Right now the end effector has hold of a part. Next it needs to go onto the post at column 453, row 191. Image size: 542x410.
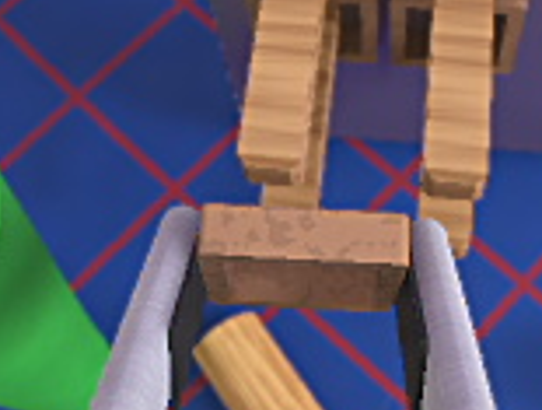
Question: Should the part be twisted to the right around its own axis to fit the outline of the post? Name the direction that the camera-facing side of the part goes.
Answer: No

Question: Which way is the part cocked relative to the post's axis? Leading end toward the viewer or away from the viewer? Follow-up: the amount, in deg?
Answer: Toward, 2 deg

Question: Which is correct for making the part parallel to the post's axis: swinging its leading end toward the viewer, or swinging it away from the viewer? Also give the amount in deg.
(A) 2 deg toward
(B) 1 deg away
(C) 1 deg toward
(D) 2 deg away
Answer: D

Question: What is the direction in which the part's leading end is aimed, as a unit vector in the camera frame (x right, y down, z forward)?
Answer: [0.04, -0.93, 0.35]

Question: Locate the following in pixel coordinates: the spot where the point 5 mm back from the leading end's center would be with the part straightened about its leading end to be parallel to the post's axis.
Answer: (299, 274)

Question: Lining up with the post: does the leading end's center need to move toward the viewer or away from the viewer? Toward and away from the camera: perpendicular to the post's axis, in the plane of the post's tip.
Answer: Away

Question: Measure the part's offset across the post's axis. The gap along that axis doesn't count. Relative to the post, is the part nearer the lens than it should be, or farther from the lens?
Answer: Nearer

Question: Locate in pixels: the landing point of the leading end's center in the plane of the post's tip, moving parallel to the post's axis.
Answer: (315, 139)

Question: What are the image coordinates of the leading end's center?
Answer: (303, 239)

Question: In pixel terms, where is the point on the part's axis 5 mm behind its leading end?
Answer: (301, 275)

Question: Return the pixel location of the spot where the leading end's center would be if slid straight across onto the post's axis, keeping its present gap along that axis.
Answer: (447, 283)

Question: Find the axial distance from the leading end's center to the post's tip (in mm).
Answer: 15 mm

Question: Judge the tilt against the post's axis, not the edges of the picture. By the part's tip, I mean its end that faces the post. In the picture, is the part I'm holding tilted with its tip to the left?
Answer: Yes

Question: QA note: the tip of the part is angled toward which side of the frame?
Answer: Left
